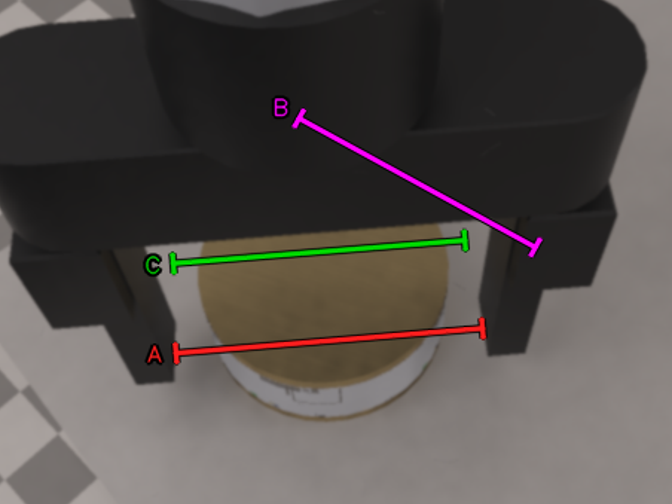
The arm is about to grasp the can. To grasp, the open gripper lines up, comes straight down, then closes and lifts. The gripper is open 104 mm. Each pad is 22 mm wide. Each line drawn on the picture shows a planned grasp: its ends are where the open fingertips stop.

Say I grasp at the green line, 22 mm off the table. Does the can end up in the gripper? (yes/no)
yes
